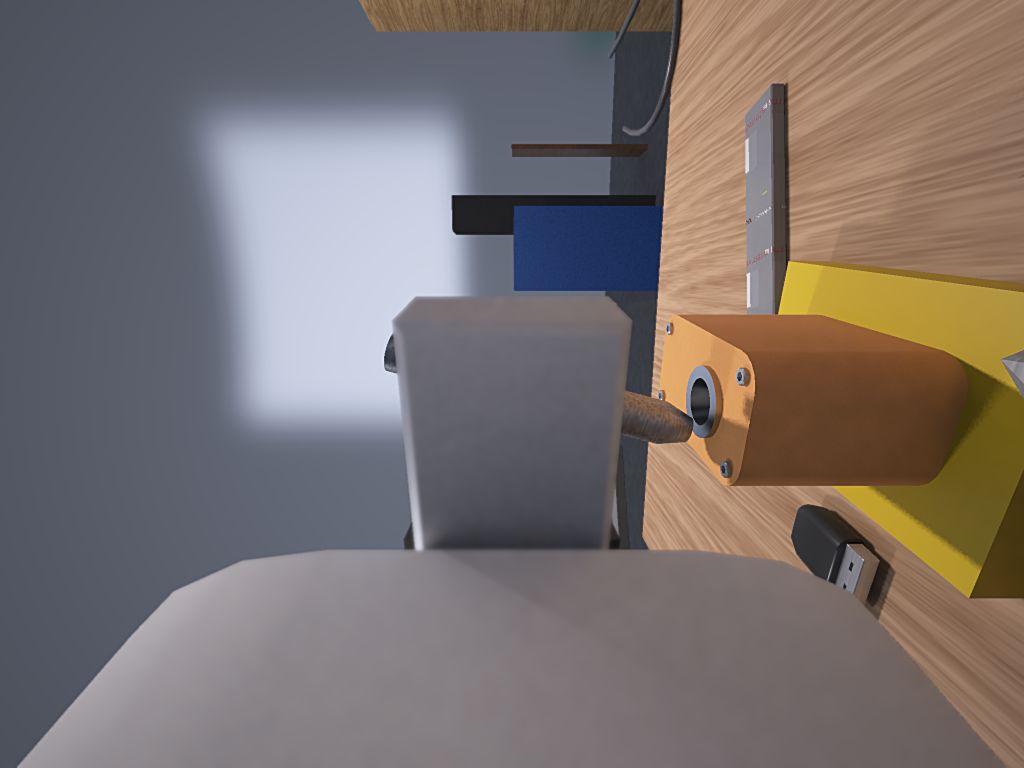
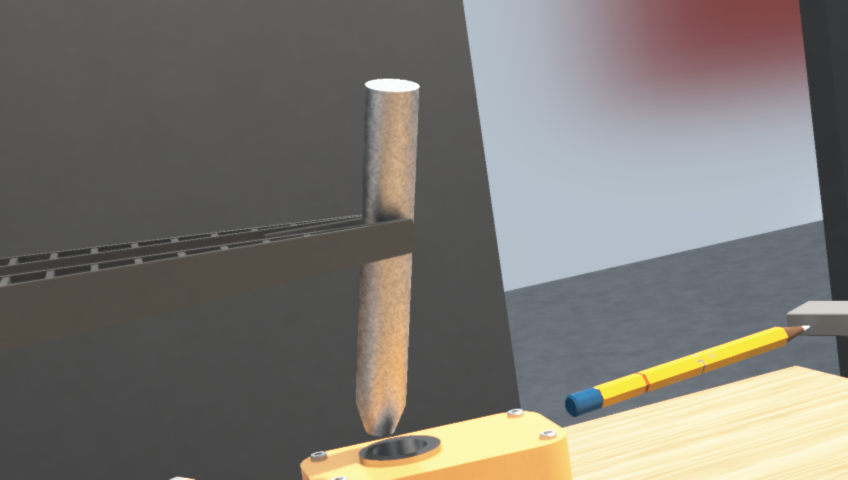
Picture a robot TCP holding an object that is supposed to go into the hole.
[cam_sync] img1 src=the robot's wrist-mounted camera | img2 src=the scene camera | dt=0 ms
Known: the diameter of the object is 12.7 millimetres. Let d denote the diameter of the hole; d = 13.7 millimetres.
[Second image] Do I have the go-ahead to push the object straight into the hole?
Not yet. Tilt the object's back end 10 deg to the left and 12 deg away from the viewer, pivoting on its tip. Shift the object 4.3 mm to the right and 6.9 mm toward the viewer. Then guide it straight in.
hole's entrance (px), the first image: [699, 401]
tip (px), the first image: [687, 429]
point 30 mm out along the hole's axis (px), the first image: [595, 401]
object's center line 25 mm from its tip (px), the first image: [603, 407]
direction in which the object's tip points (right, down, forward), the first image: [0.96, 0.26, -0.05]
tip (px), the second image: [379, 429]
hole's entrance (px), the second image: [399, 447]
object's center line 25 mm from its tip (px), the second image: [383, 338]
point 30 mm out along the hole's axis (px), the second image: [381, 331]
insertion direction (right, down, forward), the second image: [0.15, 0.98, 0.14]
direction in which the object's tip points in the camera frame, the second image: [-0.04, 0.94, 0.33]
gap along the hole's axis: 3.4 mm
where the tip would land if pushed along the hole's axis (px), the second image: [381, 442]
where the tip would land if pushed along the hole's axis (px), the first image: [699, 429]
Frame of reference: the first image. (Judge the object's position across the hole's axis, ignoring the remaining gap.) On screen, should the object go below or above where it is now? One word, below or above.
above
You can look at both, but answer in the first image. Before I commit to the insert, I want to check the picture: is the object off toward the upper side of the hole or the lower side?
It's off toward the lower side in the picture.
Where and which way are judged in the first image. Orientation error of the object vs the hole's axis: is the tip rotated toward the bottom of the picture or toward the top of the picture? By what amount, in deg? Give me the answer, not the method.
down, 15 deg
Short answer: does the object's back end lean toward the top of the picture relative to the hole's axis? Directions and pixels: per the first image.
yes
